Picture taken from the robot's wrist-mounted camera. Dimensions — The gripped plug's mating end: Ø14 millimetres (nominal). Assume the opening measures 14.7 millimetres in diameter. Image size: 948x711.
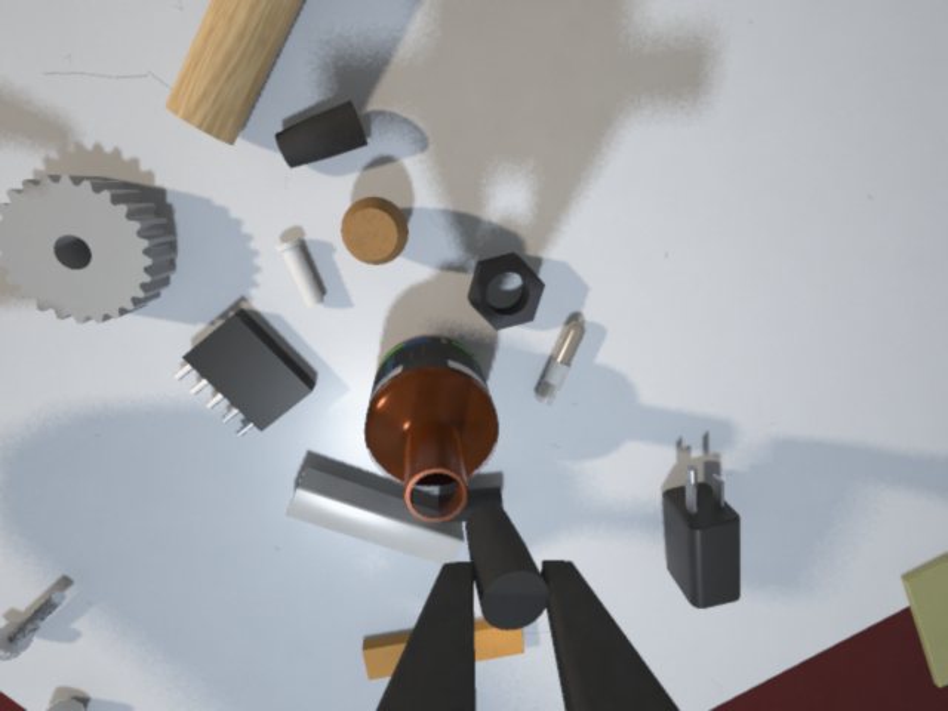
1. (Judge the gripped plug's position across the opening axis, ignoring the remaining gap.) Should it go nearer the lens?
Yes
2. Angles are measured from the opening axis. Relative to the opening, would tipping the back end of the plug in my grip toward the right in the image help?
No
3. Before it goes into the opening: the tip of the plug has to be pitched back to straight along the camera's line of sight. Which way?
Toward the lens
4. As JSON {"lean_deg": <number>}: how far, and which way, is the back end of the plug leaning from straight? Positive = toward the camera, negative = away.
{"lean_deg": 1.9}
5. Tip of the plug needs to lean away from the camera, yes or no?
No
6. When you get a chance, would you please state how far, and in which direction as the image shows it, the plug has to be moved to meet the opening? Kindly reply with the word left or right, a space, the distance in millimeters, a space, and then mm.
left 12.5 mm
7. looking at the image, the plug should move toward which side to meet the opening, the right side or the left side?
the left side
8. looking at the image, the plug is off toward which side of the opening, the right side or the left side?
the right side
